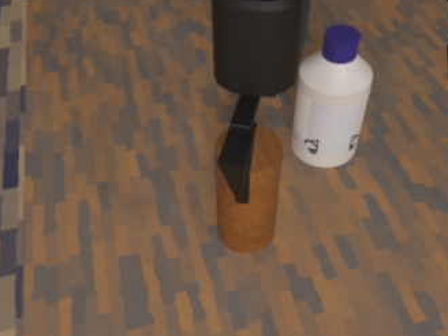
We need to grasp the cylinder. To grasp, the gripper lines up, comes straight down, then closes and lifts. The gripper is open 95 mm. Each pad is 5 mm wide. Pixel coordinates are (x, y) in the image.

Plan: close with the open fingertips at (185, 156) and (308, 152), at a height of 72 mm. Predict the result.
It slips out as the fingers close.
